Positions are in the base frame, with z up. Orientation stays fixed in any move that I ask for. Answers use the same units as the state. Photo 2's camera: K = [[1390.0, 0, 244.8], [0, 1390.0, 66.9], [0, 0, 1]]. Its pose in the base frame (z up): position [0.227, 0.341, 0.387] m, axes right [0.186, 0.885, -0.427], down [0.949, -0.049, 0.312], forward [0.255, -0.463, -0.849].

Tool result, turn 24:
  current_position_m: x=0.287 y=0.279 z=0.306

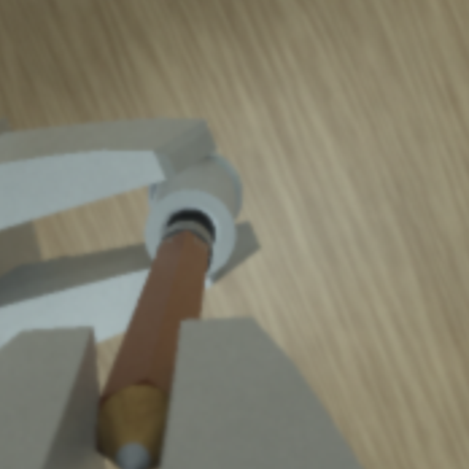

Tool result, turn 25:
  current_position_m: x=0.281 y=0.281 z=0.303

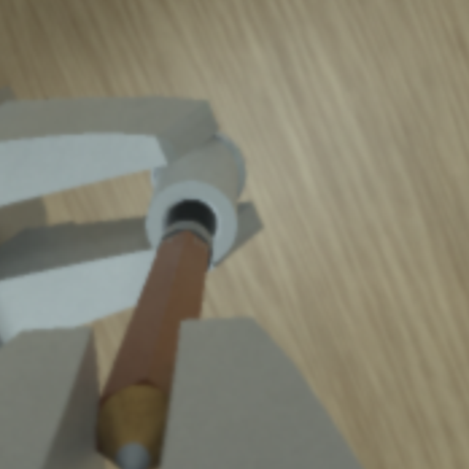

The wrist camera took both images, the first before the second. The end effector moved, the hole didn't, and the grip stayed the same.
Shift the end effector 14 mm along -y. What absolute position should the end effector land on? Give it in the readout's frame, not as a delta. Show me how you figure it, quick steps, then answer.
Now at x=0.281 y=0.281 z=0.303
Move by x=0.000 y=-0.014 z=0.000
x: 0.281 + 0.000 = 0.281
y: 0.281 - 0.014 = 0.267
z: 0.303 + 0.000 = 0.303
So: x=0.281 y=0.267 z=0.303
